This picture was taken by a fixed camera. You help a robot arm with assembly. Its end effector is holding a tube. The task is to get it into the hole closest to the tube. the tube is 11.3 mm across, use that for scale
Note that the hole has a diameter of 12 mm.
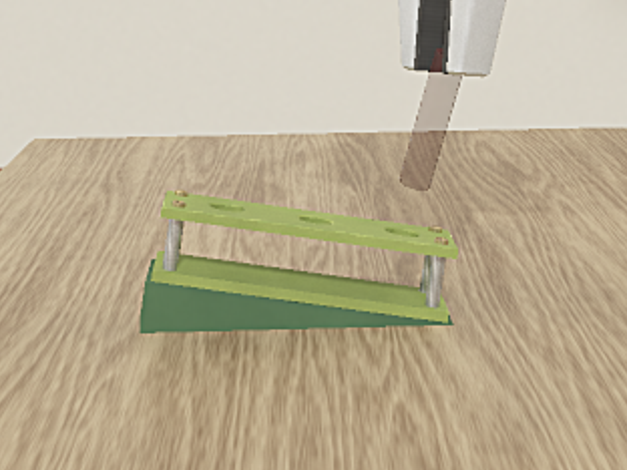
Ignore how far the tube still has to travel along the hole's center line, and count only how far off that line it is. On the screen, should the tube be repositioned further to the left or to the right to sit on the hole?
It should be repositioned further to the left.
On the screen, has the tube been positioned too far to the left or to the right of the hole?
It has been positioned too far to the right.
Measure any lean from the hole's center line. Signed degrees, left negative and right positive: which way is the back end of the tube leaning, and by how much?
+7°
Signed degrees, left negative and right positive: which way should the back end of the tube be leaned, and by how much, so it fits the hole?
-7°
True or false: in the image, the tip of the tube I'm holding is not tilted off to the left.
False
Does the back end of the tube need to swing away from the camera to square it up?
Yes
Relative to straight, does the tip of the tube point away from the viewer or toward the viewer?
away
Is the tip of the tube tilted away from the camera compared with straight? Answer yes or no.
yes
